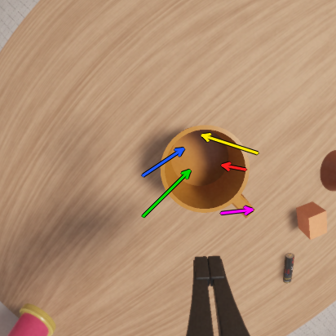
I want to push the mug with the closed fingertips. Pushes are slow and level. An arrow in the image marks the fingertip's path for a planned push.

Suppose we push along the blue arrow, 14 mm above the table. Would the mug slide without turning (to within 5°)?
No
